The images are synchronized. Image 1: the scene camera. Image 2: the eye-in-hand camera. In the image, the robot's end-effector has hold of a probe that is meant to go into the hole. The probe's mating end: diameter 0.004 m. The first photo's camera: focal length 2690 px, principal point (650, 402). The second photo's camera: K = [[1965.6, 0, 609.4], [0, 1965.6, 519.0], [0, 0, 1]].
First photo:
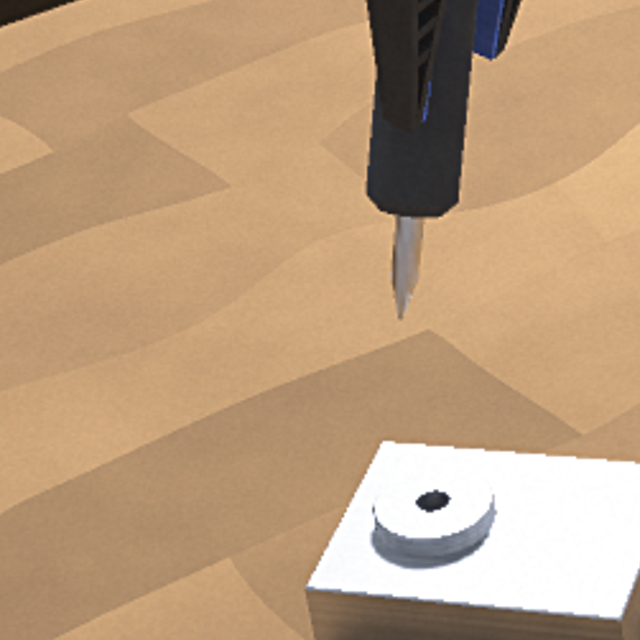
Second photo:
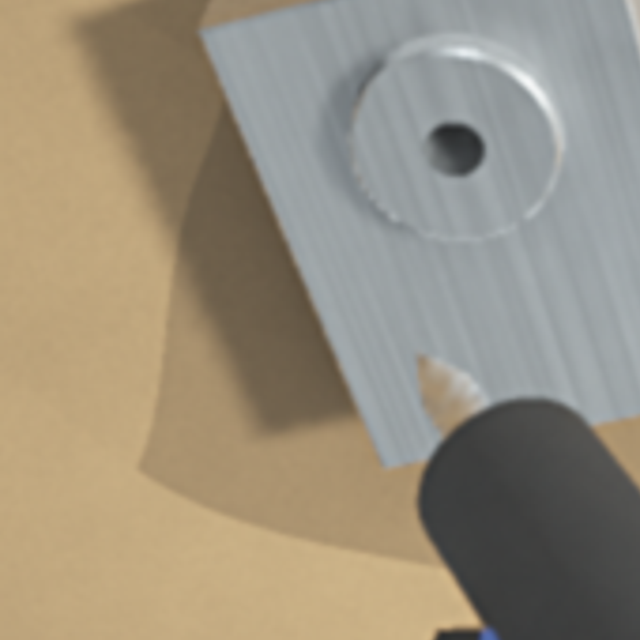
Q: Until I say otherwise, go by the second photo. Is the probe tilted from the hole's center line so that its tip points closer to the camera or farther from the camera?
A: Farther

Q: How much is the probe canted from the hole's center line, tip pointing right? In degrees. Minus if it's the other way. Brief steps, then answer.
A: Tip at (419, 354)
30 mm back along its center line: (587, 593)
If it were straight, that would be at (374, 631)
The difference has a component of 205.0 px right
At about 16.58 px/mm, that's 205.0 / 16.58 = 12.4 mm
Its rear end leans asin(12.4 / 30) = 24° that way, so its tip points left
Answer: -24

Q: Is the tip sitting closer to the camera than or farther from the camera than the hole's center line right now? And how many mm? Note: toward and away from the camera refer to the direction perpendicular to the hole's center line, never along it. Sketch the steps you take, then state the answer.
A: The second photo: tip at (419, 354), hole at (454, 149)
The first photo: tip at (400, 319), hole at (433, 501)
Let g be the gap along the axis, d the offset away from the second photo's camera, and s the offset to the right in the second photo
s ≈ -0.2 mm
In the second photo it looks 14.7 mm out along the axis: 0.47 g + 0.88 d = 14.7
In the first photo it looks 26.0 mm out along the axis: 0.8 g - 0.45 d + 0.39 s = 26.0
Solving: g = 32.3 mm, d = -0.5 mm
Answer: Closer, 0.5 mm
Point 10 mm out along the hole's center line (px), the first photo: (424, 446)
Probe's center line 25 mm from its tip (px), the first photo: (417, 143)
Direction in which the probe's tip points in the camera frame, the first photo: [-0.11, 0.97, 0.22]
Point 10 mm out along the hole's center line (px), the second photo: (445, 207)
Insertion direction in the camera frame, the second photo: [0.01, -0.62, 0.79]
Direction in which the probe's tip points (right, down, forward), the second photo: [-0.41, -0.55, 0.73]
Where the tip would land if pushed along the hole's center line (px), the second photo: (453, 143)
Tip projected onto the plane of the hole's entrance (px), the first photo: (429, 500)

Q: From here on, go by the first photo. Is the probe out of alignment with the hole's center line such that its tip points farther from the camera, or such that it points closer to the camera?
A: Closer
